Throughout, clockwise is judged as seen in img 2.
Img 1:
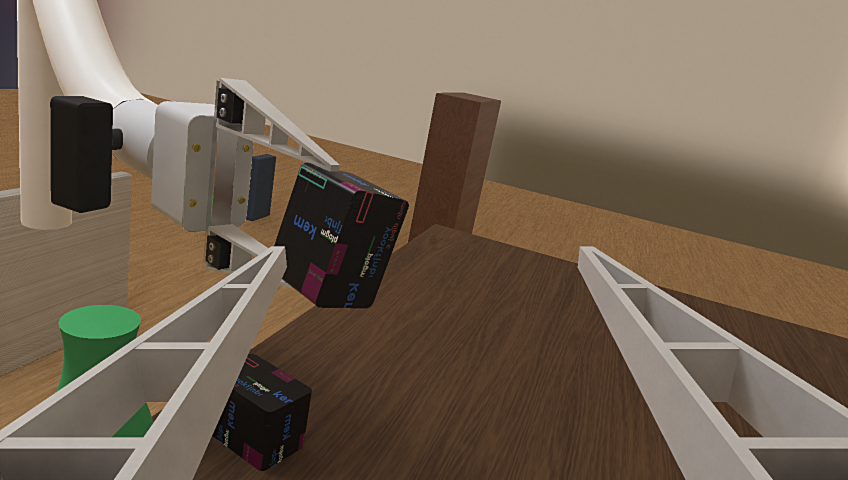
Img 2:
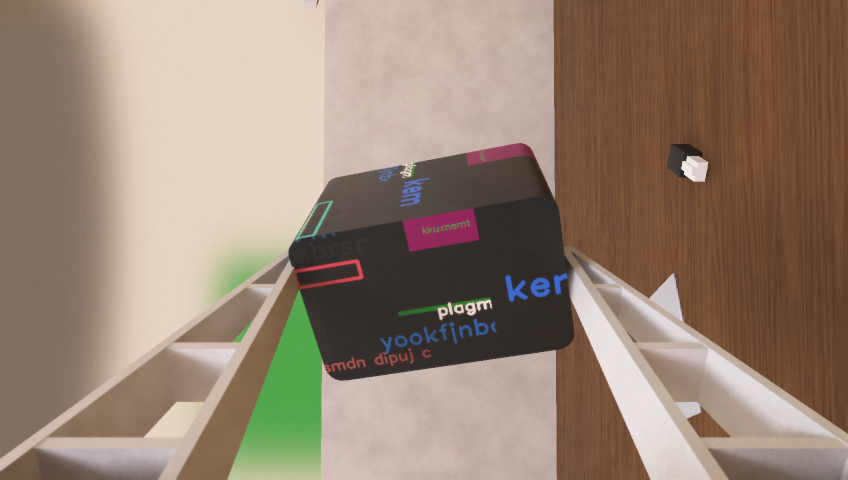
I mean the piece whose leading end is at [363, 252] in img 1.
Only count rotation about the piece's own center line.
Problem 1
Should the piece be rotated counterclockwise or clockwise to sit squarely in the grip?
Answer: Clockwise
